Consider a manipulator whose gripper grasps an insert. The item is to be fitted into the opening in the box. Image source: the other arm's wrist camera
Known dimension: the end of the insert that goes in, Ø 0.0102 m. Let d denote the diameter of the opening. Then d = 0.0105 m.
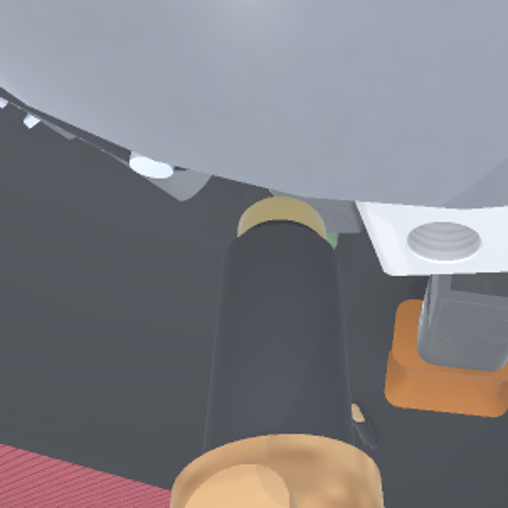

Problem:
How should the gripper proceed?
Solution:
Tilt the insert's tail end 8.3° to the left and 19.1° away from the viewer, pivoting on its tip. Move the insert 21 mm to the right and 8 mm away from the viewer. Then slide it straight in.

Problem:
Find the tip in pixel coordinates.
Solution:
x=282, y=229

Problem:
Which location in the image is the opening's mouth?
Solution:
x=444, y=243

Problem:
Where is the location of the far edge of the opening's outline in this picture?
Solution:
x=438, y=262

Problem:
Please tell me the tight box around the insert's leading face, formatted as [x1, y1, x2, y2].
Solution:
[240, 196, 322, 259]

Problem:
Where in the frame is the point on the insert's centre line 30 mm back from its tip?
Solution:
x=280, y=437

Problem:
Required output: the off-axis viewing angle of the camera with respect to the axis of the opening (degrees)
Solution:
57.9°

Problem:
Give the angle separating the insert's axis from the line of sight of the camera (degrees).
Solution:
38.4°

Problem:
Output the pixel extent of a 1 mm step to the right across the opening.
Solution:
7.0

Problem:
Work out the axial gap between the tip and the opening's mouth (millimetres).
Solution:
6 mm

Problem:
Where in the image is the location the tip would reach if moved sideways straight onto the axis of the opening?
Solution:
x=443, y=277

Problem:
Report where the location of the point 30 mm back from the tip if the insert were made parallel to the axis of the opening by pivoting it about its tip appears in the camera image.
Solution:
x=240, y=480

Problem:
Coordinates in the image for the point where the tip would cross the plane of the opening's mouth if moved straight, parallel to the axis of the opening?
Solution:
x=288, y=192

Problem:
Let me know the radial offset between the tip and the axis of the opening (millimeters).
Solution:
23 mm
